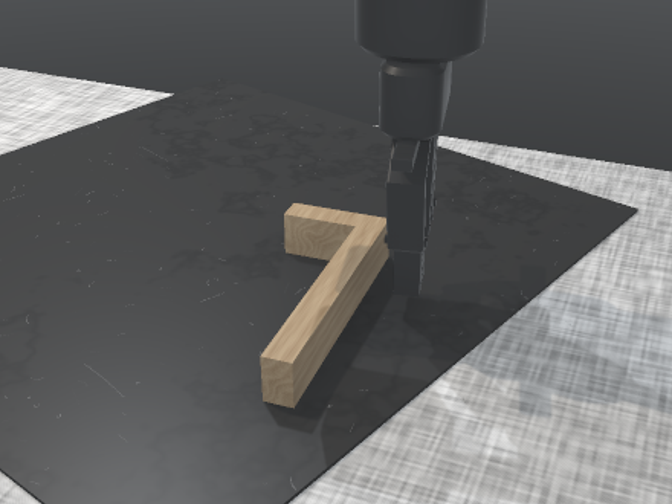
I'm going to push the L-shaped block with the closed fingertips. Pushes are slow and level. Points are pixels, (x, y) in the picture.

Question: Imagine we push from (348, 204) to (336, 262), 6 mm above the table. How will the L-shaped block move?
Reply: It slides along with almost no turn.

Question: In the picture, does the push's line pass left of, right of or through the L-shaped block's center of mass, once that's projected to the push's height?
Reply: Through it

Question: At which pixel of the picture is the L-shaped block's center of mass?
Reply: (330, 283)

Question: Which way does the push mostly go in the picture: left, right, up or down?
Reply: down
